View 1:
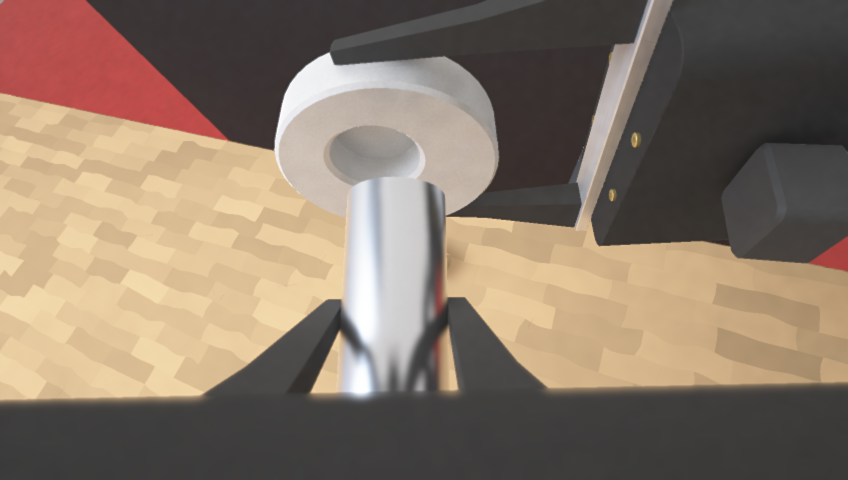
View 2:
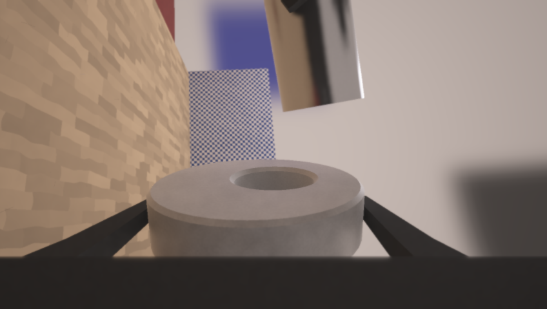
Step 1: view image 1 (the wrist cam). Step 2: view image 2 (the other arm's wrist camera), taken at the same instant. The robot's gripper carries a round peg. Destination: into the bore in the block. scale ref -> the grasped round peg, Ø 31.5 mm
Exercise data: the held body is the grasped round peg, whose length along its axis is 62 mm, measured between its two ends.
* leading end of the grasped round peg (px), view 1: (396, 198)
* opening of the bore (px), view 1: (375, 161)
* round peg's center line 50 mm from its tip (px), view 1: (394, 359)
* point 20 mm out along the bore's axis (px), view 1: (372, 202)
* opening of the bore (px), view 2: (274, 176)
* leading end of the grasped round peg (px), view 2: (322, 105)
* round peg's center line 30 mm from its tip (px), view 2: (310, 25)
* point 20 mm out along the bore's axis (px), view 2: (273, 133)
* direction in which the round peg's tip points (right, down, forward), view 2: [0.17, 0.97, 0.14]
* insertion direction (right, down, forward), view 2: [0.00, 0.98, 0.18]
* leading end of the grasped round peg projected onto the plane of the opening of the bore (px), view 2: (320, 184)
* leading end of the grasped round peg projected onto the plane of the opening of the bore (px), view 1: (398, 123)
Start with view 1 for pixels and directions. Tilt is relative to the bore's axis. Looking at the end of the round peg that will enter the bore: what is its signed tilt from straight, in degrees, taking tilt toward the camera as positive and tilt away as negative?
10°
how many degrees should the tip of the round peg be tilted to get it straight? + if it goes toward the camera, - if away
-10°
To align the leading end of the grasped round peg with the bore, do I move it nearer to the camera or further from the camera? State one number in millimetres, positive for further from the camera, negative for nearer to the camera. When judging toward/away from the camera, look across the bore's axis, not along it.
21.9
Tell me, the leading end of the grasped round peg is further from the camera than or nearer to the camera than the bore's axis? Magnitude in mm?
nearer, 21.9 mm
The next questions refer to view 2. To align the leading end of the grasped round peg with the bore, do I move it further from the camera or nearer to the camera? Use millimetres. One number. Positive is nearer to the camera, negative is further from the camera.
-12.0
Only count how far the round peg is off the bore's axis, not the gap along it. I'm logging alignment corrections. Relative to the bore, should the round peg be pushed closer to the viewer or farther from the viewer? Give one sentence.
It should be pushed farther from the viewer.
